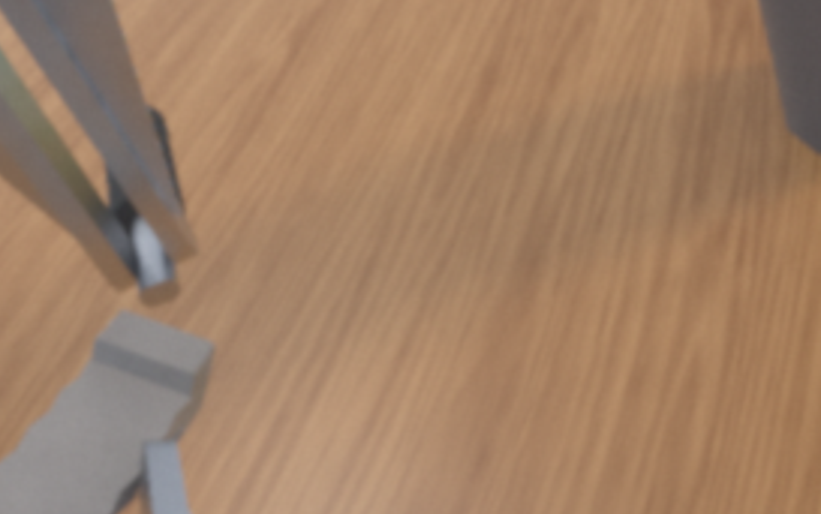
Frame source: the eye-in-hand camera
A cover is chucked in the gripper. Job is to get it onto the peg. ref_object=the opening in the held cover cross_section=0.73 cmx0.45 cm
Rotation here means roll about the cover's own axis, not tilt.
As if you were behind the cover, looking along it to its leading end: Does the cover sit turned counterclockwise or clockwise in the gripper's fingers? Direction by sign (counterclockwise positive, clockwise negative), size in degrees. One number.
-6.2
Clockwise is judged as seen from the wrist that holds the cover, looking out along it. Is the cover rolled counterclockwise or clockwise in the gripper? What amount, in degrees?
clockwise, 6.2 deg
